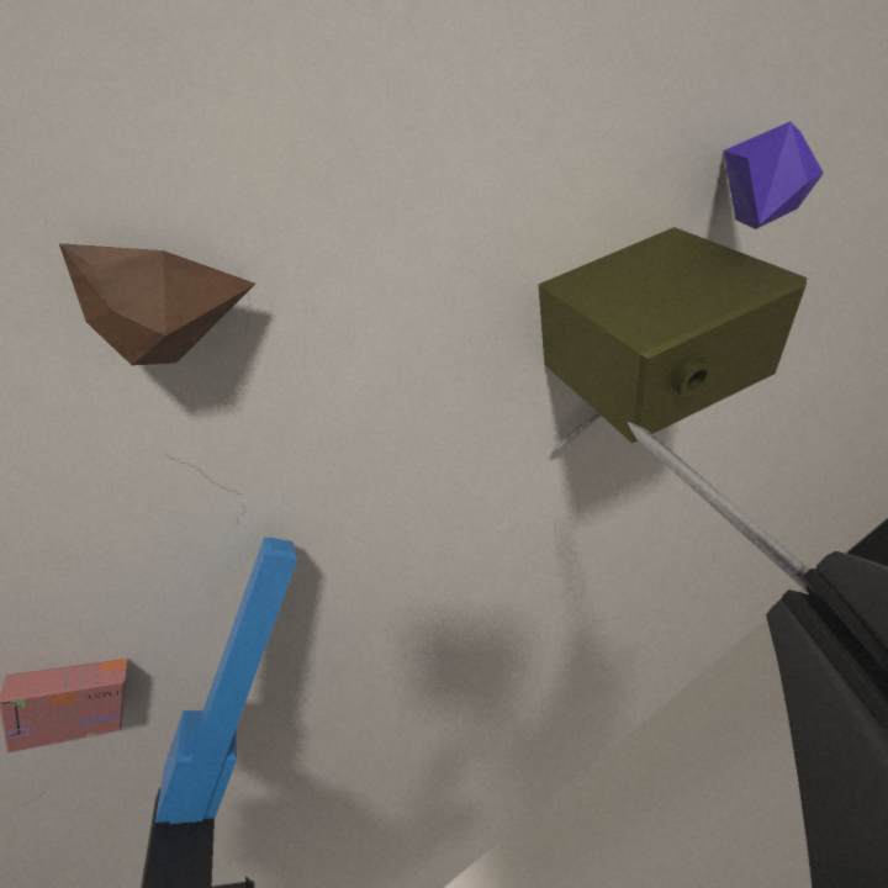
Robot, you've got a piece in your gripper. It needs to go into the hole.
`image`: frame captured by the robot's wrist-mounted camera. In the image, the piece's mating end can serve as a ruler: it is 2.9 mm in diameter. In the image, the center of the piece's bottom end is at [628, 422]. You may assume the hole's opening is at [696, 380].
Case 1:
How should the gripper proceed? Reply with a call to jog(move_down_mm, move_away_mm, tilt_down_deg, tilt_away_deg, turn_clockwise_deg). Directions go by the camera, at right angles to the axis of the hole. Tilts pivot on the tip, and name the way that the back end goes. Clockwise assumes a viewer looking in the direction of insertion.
jog(-16.1, 11.4, -1, 0, 0)
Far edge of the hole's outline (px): [701, 384]
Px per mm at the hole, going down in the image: 4.7
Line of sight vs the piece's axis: 57 degrees
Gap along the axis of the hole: 0.0013 m
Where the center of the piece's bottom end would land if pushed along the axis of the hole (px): [624, 419]
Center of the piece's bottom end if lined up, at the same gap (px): [701, 383]
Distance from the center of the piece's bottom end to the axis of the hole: 0.0197 m
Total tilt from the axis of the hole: 1 degree
